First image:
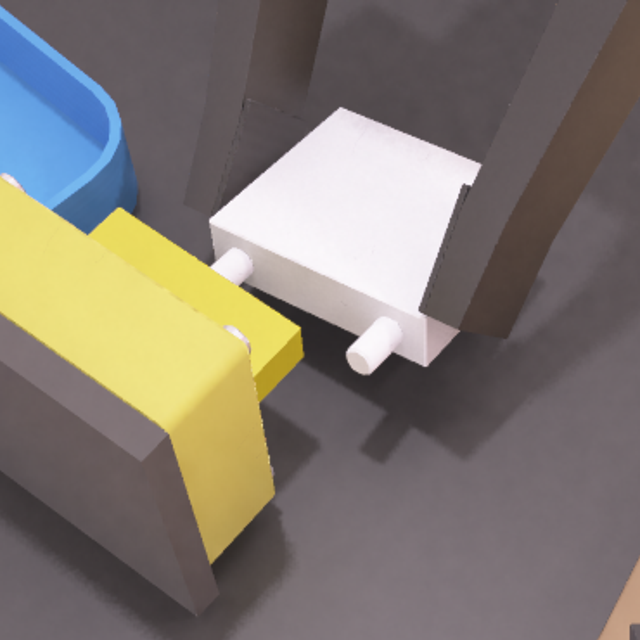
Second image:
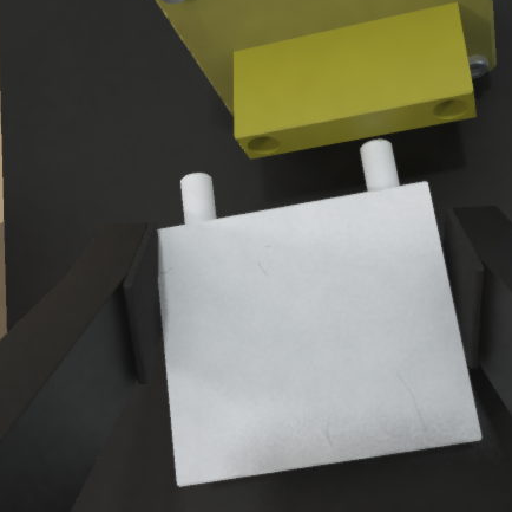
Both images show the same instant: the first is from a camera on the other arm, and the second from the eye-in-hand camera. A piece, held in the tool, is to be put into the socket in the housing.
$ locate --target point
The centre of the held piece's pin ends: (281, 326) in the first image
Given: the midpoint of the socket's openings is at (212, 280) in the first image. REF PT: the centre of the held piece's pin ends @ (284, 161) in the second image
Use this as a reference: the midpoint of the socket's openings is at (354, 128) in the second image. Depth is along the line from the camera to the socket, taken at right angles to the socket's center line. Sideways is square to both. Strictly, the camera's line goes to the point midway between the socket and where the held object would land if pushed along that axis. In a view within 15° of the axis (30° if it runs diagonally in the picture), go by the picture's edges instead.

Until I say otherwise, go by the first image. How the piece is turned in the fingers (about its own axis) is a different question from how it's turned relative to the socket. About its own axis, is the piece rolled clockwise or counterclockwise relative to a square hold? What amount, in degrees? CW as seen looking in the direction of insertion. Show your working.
Across its leading end, its midline runs from (195, 285) to (371, 369)
Square in the fingers, that would run from (197, 294) to (370, 360)
So it's rolled about 6° counterclockwise
So: Counterclockwise, 6 degrees
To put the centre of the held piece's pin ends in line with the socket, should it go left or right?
Left
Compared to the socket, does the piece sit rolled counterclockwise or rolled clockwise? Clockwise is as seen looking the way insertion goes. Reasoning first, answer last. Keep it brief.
Across its leading end, its midline runs from (195, 285) to (371, 369)
Matched to the socket, that would run from (194, 274) to (370, 380)
So it's rolled about 8° clockwise
So: Clockwise
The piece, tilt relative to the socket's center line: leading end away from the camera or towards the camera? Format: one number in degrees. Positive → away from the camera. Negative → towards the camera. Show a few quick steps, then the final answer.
Leading end at (281, 326)
50 mm back along its center line: (411, 201)
If it were straight, that would be at (423, 180)
The difference has a component of 20.3 px away from the camera
At about 2.33 px/mm, that's 20.3 / 2.33 = 8.7 mm
Its rear end leans asin(8.7 / 50) = 10° that way, so its leading end points towards the camera
So: -10
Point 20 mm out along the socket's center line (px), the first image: (272, 220)
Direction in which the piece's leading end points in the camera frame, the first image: [-0.54, 0.69, -0.48]
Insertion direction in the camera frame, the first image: [-0.60, 0.73, -0.32]
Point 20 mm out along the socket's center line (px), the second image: (362, 213)
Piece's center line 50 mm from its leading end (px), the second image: (320, 393)
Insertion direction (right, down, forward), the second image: [-0.05, -0.90, 0.44]
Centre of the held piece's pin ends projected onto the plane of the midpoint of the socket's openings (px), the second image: (284, 152)
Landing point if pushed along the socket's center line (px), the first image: (274, 333)
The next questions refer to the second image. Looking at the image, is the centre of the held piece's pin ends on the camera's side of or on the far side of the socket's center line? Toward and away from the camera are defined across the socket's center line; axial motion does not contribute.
Far side
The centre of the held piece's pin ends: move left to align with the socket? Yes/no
No
